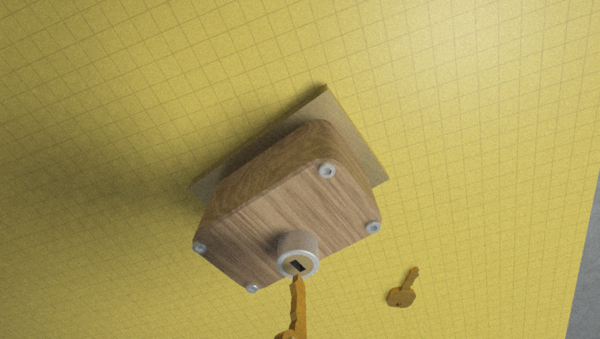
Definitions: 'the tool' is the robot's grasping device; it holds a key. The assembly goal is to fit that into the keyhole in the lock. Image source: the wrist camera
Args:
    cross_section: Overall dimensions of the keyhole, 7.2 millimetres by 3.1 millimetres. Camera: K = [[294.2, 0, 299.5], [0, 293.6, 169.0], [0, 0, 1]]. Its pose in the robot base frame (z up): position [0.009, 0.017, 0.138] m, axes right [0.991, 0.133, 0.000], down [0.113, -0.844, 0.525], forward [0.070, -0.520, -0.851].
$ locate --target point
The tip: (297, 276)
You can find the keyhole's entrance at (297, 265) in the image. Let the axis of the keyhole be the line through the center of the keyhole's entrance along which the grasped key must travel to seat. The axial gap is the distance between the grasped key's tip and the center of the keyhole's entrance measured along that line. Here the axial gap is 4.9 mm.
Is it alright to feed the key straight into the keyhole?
Yes. It's lined up and straight, so push it straight in.

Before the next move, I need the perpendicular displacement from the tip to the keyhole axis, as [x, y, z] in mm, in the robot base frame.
[0.1, 0.1, 0.0]

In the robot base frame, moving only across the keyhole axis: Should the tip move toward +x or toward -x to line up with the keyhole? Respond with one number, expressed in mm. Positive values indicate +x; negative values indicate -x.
0

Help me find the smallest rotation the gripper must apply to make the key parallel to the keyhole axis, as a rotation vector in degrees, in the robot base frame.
[0, 0, 0]

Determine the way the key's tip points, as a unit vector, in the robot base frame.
[-0.01, -0.01, -1.00]
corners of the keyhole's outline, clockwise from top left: (289, 262), (295, 259), (306, 269), (300, 272)
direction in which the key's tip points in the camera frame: [-0.01, -0.52, 0.85]
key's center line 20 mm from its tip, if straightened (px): (296, 328)
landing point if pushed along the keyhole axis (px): (297, 266)
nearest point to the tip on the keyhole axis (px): (297, 276)
